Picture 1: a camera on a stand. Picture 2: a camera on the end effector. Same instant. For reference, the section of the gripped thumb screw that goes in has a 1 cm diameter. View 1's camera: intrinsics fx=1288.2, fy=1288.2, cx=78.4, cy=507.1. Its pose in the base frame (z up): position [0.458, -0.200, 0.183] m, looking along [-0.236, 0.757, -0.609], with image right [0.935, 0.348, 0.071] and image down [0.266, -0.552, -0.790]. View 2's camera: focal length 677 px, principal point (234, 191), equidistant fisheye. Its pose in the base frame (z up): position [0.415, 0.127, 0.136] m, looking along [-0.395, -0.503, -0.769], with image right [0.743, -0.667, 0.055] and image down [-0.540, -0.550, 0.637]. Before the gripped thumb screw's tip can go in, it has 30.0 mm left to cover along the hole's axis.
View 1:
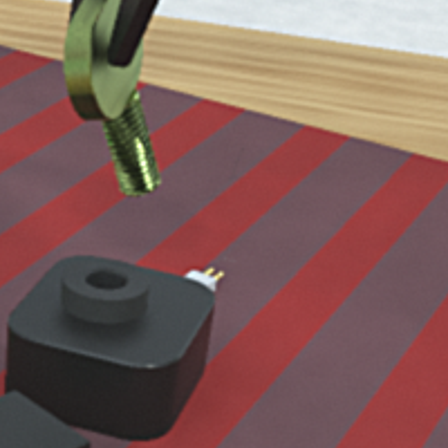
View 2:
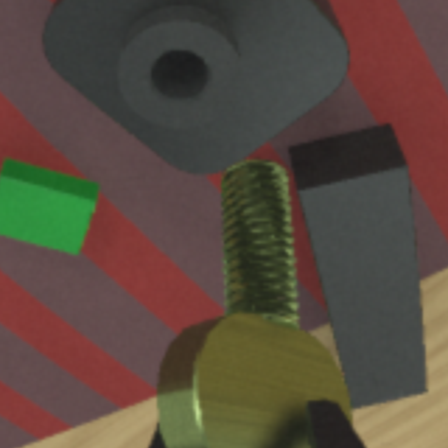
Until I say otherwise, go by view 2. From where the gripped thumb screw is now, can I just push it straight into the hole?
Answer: Not yet. Swing the gripped thumb screw's tail end 21° nearer to the camera, pivoting on its tip. Shift the gripped thumb screw 11.1 mm to the left. Then guide it straight in.
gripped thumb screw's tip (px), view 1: (140, 185)
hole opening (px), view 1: (106, 278)
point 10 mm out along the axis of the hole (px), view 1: (109, 242)
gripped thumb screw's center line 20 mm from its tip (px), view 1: (120, 110)
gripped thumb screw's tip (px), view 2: (254, 175)
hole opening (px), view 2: (179, 77)
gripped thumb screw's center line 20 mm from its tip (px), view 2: (261, 305)
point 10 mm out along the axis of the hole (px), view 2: (179, 106)
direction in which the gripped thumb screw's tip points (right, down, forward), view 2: [-0.04, -0.87, 0.49]
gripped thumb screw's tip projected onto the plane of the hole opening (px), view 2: (241, 72)
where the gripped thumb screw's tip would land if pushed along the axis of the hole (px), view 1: (128, 298)
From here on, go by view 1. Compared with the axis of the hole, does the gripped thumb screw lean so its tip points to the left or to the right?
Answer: right
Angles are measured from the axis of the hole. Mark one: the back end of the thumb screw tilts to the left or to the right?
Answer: left
